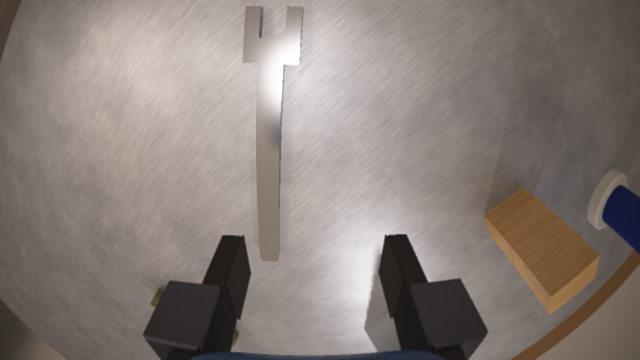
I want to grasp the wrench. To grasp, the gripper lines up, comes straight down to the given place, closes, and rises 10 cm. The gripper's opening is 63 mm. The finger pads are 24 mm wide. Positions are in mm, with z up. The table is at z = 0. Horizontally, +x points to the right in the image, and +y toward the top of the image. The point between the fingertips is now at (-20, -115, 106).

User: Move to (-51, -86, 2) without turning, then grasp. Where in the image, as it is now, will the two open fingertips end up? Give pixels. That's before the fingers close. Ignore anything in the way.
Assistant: (233, 136) and (314, 134)

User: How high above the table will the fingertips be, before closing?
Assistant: 2 mm

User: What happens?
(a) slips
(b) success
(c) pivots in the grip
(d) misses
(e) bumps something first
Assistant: b
